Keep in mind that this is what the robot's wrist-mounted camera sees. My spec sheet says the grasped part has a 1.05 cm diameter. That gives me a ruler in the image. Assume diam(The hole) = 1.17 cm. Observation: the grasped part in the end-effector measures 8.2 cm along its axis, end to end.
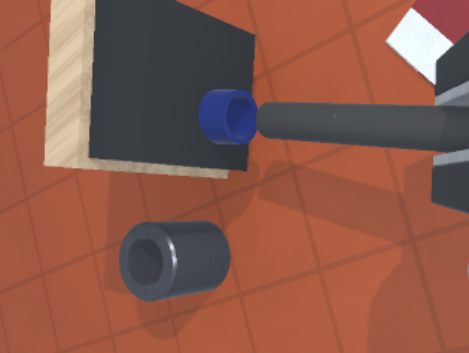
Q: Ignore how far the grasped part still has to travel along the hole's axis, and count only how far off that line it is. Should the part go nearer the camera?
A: Yes
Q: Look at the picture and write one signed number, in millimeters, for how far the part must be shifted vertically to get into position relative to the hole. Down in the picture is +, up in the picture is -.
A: -0.7 mm
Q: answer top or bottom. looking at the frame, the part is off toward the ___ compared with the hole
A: bottom
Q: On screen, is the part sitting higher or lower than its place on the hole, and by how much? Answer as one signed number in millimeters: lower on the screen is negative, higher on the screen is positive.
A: -0.7 mm
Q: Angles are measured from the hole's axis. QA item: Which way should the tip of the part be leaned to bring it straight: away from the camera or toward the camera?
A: The tip should be leaned 9° toward the camera.
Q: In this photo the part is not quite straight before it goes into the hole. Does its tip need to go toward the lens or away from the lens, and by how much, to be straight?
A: Toward the lens, 9°
